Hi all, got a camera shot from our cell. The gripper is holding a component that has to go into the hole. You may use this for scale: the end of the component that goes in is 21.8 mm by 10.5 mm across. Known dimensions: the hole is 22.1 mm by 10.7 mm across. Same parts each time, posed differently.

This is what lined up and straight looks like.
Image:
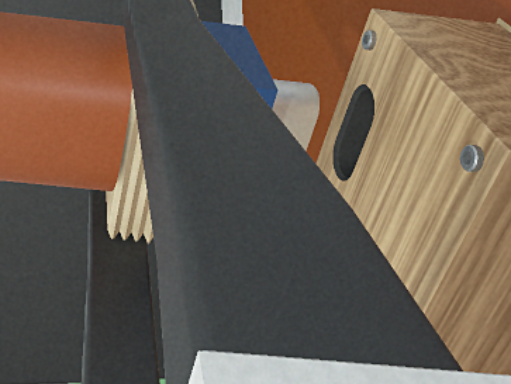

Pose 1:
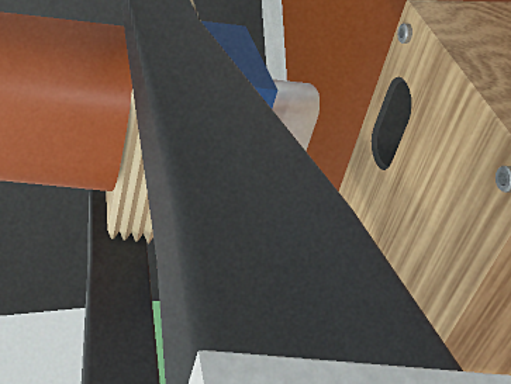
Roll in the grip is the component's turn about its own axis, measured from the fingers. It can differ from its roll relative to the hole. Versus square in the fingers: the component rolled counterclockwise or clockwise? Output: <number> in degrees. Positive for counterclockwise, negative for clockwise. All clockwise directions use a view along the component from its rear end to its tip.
0
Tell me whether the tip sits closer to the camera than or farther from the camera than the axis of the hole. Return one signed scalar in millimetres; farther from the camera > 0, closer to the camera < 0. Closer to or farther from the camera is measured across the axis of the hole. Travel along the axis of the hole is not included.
-1.7
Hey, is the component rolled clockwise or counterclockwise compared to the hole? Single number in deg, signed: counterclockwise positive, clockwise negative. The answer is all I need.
+7
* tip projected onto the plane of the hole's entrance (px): (393, 130)

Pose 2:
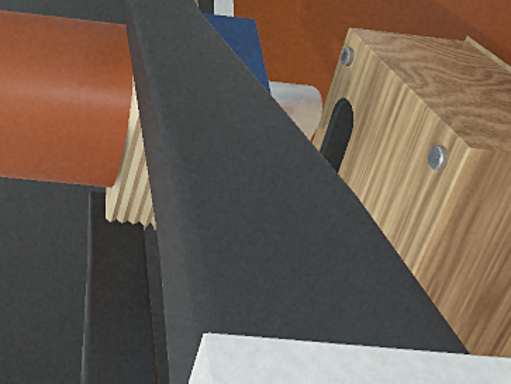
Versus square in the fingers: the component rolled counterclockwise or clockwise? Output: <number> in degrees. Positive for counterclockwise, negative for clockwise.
-17
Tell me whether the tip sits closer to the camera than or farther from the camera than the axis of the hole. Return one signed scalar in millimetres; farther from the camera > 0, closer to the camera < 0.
-10.5
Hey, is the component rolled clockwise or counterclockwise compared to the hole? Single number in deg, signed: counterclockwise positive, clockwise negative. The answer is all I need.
-20
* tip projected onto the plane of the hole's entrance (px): (355, 132)

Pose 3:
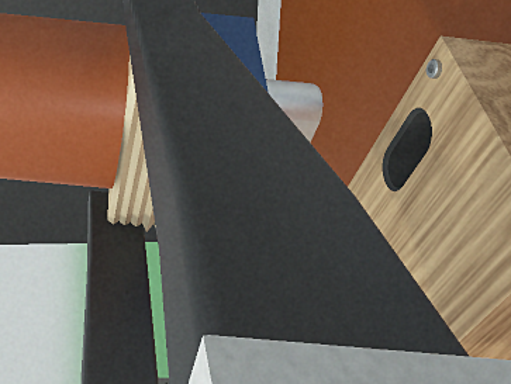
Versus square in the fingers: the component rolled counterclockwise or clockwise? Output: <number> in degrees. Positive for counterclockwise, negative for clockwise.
-15
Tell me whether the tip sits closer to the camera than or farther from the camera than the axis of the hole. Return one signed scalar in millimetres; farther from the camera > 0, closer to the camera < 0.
-9.5
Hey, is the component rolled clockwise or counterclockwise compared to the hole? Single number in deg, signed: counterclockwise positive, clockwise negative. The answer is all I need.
-1
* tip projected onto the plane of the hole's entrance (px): (429, 138)

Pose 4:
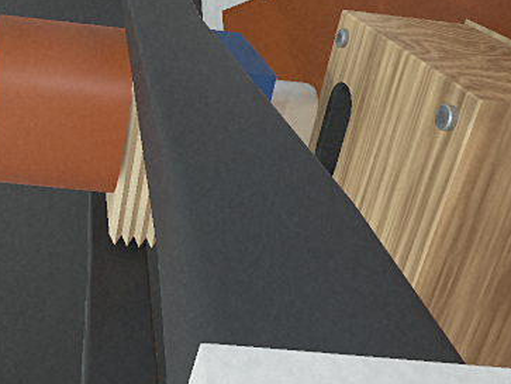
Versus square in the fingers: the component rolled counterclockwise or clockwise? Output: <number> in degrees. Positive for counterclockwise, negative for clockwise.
+8
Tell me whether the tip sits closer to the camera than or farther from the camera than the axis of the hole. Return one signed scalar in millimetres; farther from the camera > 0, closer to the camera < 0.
0.0
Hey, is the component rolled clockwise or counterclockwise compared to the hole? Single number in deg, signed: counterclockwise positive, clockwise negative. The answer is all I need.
0
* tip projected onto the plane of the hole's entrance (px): (332, 132)

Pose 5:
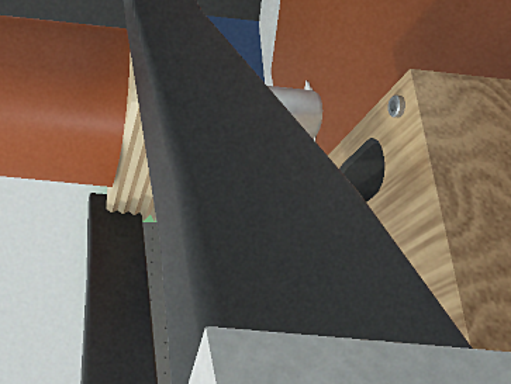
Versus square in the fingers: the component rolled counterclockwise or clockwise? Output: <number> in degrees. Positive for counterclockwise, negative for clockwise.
-26
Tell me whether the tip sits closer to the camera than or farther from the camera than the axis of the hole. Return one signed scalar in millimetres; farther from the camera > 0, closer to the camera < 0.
+5.2
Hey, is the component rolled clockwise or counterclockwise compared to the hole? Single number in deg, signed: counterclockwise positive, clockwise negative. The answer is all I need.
+4
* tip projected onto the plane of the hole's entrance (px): (351, 133)

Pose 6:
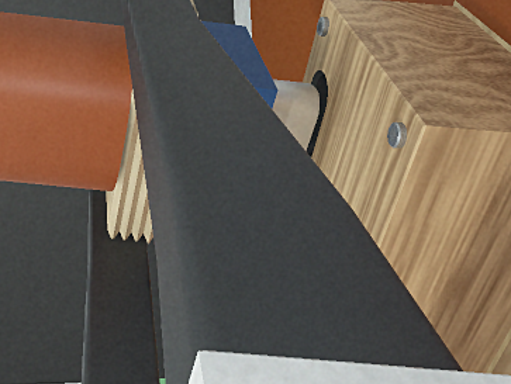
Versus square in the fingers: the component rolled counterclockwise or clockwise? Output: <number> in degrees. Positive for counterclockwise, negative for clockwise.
0
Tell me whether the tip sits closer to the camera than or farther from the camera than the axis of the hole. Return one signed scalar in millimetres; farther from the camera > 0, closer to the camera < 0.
-4.3
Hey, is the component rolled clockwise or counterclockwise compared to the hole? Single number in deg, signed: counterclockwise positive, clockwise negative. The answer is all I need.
0
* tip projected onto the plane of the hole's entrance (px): (317, 129)
